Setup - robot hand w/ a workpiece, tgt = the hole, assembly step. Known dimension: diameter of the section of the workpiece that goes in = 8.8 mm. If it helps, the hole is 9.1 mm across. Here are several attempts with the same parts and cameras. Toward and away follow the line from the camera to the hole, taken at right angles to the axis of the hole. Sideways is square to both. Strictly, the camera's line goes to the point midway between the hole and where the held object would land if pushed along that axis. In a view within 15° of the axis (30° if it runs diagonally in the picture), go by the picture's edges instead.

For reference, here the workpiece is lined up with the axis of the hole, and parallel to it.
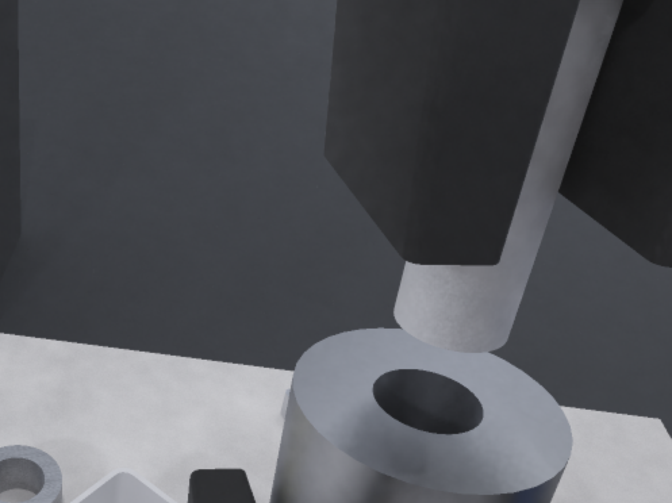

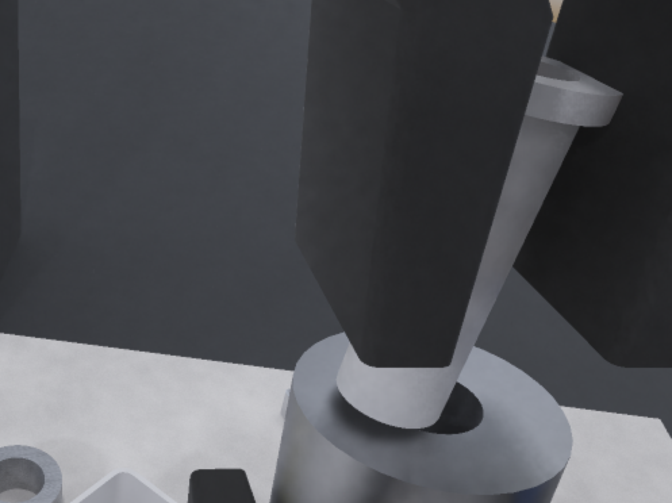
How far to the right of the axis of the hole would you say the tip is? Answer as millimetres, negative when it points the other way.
-3.2
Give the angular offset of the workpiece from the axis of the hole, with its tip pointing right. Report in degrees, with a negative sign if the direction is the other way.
-7
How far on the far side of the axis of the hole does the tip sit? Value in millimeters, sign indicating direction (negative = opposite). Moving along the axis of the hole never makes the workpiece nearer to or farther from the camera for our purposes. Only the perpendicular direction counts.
-2.0

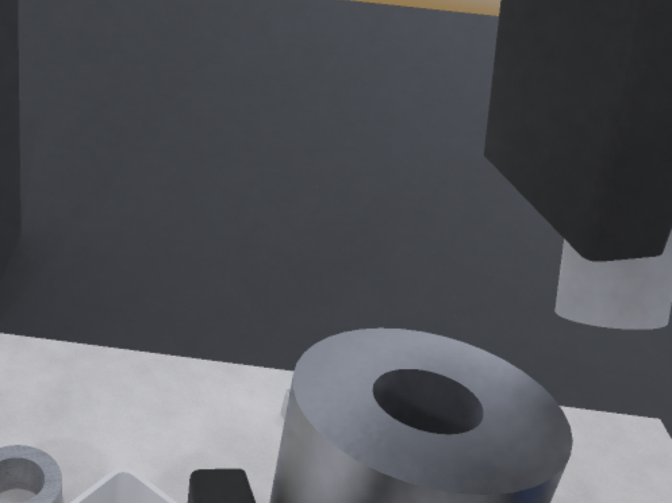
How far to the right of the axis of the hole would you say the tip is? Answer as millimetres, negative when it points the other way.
11.4
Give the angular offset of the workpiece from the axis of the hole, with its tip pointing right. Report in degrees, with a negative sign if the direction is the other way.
11
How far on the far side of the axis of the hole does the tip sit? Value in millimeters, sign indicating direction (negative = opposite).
15.0

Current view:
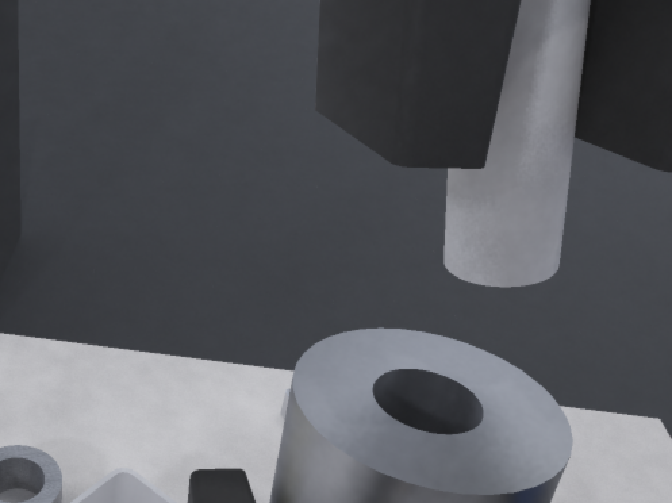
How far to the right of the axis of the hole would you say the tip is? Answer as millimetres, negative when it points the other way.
2.3
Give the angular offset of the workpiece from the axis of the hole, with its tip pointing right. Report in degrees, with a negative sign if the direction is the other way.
11
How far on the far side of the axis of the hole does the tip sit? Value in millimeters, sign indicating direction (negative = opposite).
6.8

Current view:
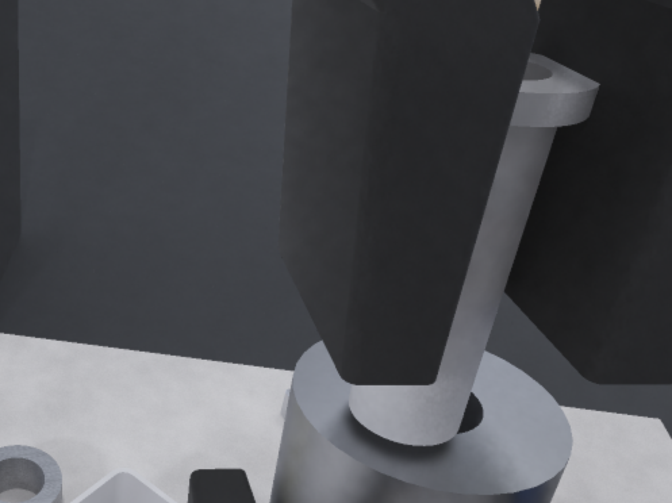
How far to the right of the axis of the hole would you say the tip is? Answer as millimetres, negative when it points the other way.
-1.6
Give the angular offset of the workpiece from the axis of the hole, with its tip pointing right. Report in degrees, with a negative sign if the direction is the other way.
0
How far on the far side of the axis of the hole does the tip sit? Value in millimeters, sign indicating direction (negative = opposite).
-3.8

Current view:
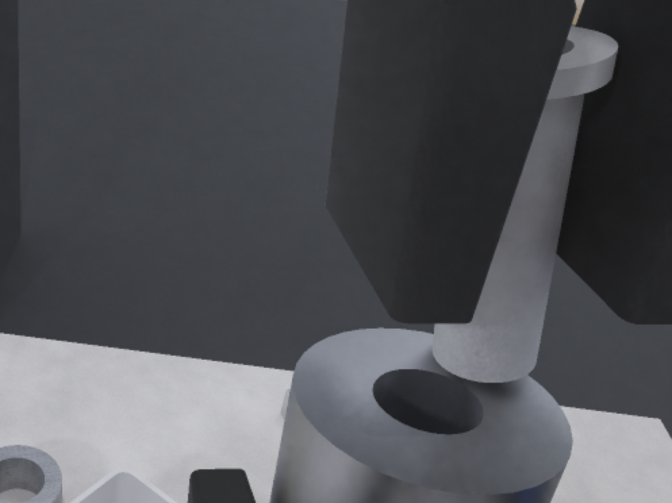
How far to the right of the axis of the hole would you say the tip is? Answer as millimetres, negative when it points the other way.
3.2
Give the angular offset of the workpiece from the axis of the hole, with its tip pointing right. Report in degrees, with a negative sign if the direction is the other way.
8
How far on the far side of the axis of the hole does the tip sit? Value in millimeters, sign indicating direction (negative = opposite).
8.8

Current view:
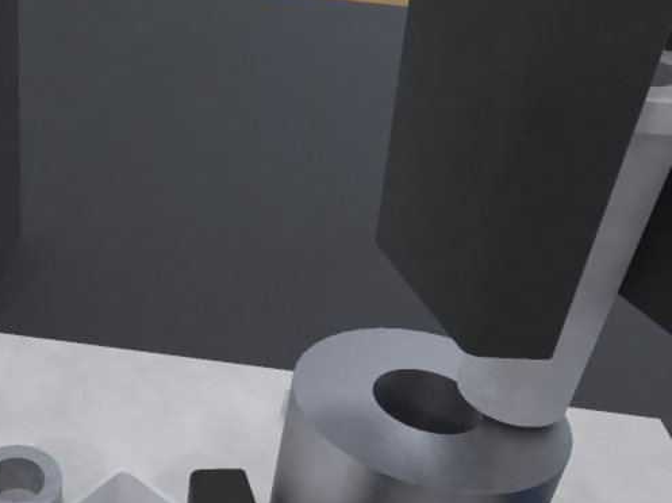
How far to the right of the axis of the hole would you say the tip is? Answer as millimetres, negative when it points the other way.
6.0
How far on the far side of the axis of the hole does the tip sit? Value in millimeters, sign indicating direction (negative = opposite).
3.8

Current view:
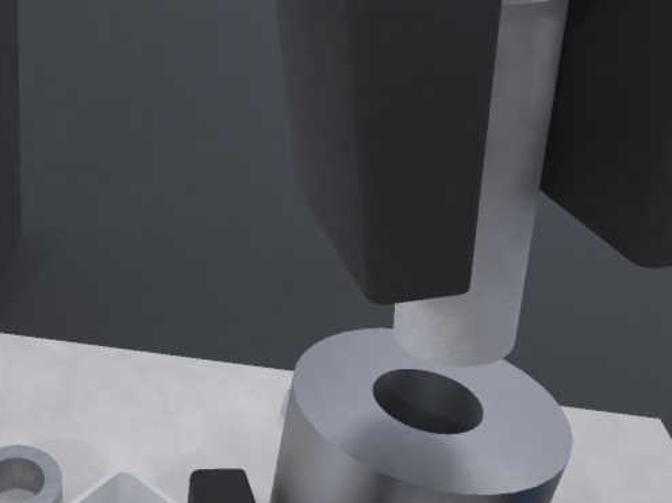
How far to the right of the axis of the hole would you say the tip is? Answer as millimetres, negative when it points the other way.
0.4
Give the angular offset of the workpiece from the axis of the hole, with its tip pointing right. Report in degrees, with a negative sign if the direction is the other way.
8
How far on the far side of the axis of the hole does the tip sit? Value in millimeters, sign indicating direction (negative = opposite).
-2.3
